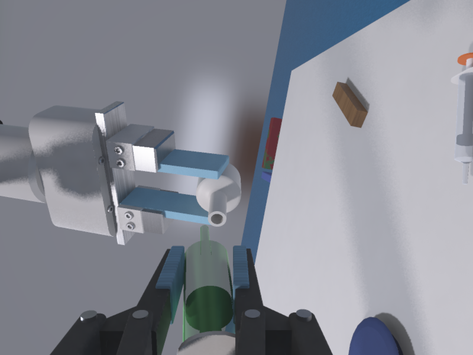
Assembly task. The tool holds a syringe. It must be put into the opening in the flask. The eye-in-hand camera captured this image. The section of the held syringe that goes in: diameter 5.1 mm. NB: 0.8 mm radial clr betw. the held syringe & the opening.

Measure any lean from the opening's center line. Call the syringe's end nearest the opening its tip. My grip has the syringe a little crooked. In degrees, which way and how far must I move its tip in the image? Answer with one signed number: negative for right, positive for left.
-6°

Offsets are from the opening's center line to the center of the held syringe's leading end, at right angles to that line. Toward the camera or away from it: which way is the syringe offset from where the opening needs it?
Toward

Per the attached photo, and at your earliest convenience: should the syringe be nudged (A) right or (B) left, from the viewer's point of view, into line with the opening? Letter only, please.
A

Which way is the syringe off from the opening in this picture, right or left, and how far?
Left, 6.1 mm

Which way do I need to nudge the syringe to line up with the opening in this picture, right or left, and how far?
Right, 6.1 mm
